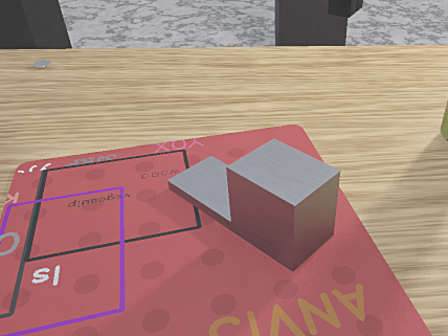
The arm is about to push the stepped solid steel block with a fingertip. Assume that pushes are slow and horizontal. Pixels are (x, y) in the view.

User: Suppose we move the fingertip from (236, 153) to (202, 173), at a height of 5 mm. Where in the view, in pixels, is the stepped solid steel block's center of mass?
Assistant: (271, 200)

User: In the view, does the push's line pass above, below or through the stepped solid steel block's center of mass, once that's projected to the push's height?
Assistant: Above it

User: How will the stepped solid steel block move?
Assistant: It slides, and turns counterclockwise by about 15° (seen from above).
